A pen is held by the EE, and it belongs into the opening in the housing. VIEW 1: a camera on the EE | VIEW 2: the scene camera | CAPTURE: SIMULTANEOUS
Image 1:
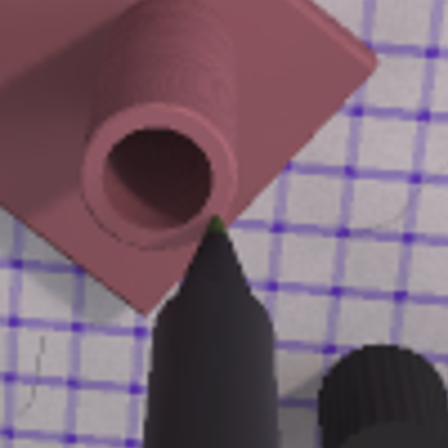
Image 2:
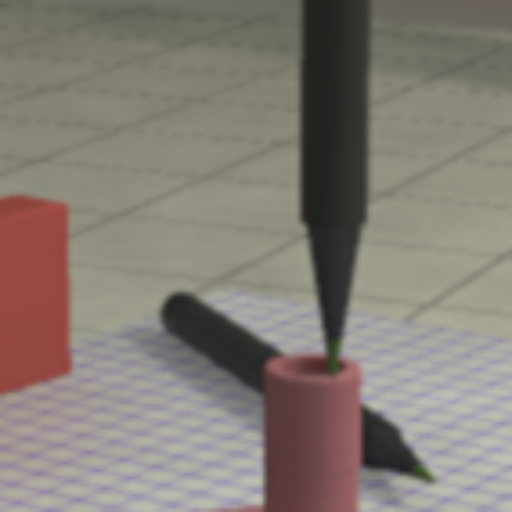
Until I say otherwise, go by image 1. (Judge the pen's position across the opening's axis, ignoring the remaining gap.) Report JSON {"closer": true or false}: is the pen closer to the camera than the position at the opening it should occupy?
{"closer": false}
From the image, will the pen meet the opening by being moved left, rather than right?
Yes
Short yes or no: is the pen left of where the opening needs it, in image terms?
No
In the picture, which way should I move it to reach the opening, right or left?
left
